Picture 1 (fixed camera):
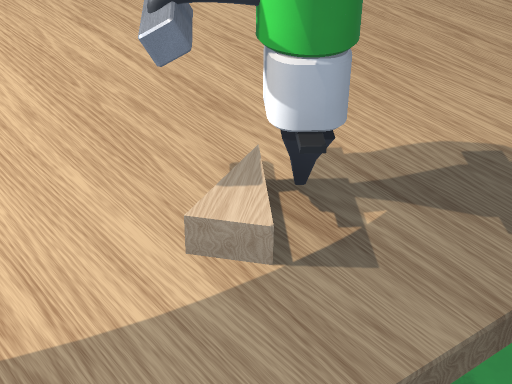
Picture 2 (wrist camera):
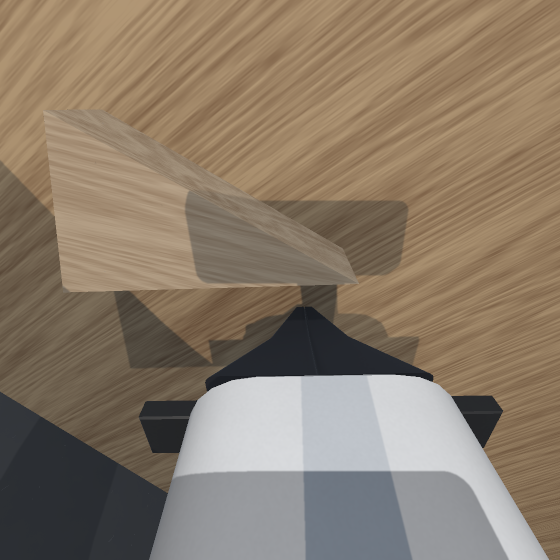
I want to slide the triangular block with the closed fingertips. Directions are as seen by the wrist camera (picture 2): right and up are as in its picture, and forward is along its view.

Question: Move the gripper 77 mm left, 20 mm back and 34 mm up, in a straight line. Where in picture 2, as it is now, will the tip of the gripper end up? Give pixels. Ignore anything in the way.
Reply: (108, 230)

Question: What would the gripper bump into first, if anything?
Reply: The triangular block

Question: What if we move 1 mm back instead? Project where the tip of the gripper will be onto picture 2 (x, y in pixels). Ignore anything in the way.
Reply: (304, 312)

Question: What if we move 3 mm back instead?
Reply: (304, 313)

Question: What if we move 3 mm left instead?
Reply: (297, 312)
